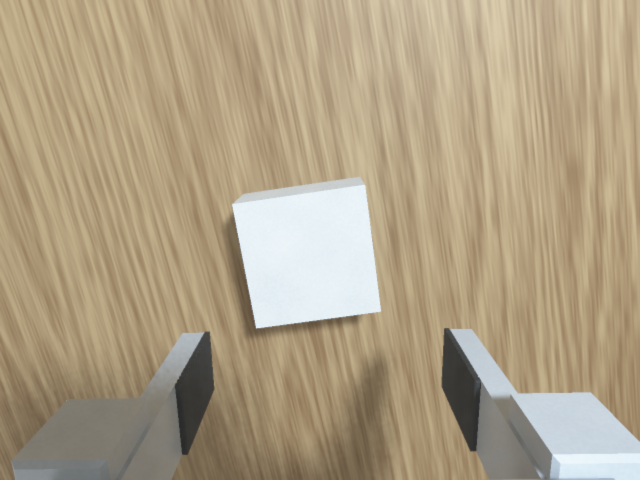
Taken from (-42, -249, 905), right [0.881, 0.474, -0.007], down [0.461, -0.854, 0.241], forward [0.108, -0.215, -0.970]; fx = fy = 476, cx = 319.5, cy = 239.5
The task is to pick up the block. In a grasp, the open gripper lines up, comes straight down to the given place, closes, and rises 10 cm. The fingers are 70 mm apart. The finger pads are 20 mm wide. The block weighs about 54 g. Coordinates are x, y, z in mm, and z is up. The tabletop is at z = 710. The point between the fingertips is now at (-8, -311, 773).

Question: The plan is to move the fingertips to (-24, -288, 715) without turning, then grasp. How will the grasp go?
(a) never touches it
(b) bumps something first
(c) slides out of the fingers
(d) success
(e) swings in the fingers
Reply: d

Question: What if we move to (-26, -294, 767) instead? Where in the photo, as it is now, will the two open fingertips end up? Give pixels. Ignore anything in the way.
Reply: (185, 281) and (415, 278)

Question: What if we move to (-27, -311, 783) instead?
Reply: (140, 347) and (390, 343)

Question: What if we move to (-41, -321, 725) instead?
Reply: (151, 287) and (326, 284)
